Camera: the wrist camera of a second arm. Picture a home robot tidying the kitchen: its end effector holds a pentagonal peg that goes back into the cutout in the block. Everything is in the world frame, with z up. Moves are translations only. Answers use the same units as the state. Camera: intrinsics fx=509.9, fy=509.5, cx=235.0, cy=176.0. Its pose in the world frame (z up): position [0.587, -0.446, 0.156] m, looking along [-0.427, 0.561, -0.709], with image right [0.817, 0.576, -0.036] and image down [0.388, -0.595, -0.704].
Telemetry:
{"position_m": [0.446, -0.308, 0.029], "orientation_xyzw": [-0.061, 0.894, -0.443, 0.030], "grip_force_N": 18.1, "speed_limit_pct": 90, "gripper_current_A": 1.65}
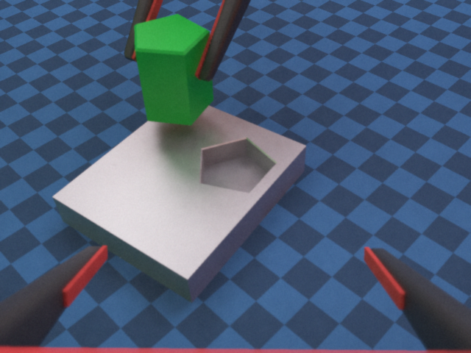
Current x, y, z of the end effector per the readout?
[0.446, -0.308, 0.029]
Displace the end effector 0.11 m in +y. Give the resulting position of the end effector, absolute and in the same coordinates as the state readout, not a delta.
[0.446, -0.198, 0.029]
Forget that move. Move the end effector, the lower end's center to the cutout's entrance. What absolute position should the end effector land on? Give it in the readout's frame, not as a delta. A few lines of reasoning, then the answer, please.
Now at [0.446, -0.308, 0.029]
Move by [0.041, -0.010, -0.009]
x: 0.446 + 0.041 = 0.487
y: -0.308 - 0.010 = -0.318
z: 0.029 - 0.009 = 0.020
So: [0.487, -0.318, 0.020]
